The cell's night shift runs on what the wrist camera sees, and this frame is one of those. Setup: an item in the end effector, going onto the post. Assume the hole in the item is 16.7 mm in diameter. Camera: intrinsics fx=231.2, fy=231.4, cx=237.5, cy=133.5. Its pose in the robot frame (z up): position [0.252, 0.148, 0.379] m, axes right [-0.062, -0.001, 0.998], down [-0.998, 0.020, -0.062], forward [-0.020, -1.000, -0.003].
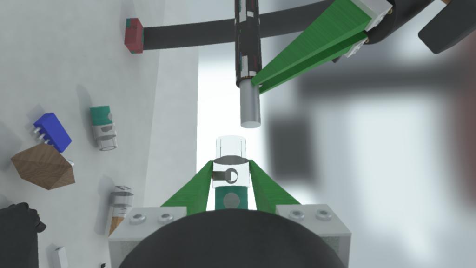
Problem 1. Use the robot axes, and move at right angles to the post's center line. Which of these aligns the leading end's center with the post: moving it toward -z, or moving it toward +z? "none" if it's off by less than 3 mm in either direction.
+z

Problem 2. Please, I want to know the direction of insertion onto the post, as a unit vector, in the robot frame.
[0.94, -0.34, 0.04]

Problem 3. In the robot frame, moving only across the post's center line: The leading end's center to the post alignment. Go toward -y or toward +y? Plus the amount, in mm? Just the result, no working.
+y, 14 mm

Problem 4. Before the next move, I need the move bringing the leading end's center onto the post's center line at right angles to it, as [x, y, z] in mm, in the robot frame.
[4.5, 14.3, 15.6]

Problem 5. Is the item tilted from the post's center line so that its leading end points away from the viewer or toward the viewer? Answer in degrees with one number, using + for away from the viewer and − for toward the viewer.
1

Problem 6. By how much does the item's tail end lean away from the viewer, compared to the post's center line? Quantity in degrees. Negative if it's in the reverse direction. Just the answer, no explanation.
-1

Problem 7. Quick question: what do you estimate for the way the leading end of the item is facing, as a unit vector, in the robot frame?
[0.93, -0.36, 0.04]

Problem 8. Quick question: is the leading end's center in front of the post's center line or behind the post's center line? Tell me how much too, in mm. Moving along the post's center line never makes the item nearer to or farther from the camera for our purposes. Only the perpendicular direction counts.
Behind, 15 mm
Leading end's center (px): [230, 139]
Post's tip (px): [250, 125]
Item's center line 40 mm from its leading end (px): [231, 190]
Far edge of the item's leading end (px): [231, 144]
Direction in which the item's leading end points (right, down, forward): [-0.02, -0.94, 0.34]
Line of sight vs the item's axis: 72 deg

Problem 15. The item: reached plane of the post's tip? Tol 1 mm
No
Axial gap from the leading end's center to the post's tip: 6 mm
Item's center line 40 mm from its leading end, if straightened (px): [231, 191]
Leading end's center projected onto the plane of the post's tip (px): [230, 132]
